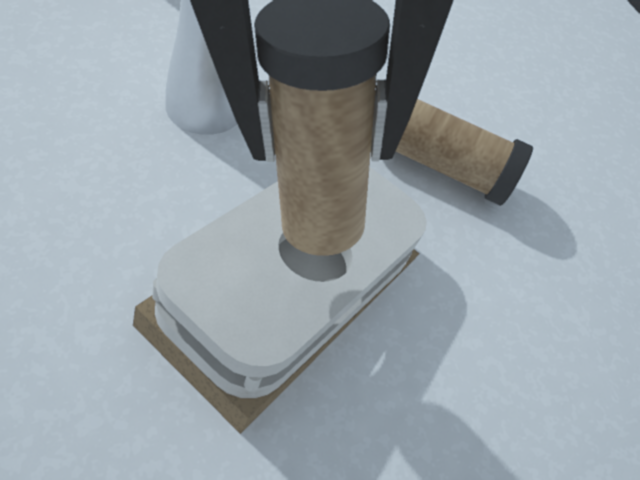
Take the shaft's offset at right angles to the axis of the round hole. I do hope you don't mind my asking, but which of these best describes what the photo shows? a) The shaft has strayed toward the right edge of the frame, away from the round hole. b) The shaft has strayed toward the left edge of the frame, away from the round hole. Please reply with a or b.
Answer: b
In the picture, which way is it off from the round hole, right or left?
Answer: left
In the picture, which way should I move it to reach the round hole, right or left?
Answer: right
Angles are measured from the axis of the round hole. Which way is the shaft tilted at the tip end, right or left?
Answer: Right
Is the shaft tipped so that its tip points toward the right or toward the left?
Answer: Its tip points toward the right.
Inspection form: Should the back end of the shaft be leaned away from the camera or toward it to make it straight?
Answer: The back end should be leaned 4° away from the camera.
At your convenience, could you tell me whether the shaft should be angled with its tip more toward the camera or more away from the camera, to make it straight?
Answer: Toward
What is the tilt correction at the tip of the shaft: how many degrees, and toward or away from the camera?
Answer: 4° toward the camera
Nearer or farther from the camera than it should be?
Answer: nearer
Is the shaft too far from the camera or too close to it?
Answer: Too close to the camera, by 9.1 mm.
